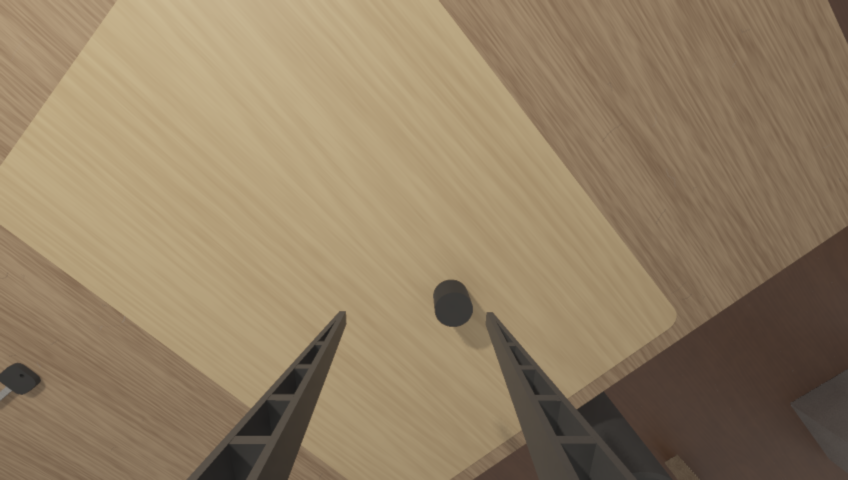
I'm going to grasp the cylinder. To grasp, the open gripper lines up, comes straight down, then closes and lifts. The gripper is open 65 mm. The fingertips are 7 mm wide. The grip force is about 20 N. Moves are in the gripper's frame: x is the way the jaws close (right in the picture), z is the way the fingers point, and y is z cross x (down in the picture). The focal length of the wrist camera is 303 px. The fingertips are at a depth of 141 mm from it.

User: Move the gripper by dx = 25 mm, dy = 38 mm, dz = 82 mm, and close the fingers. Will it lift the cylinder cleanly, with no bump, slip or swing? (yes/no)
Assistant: yes
